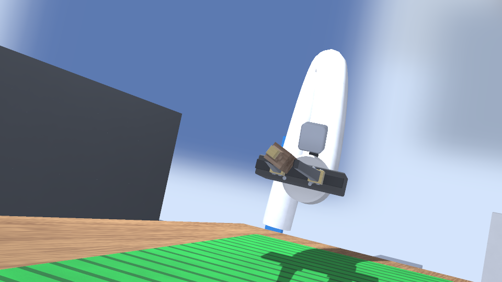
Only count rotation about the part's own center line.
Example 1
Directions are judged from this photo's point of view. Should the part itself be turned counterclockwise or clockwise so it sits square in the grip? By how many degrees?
Counterclockwise, 24°
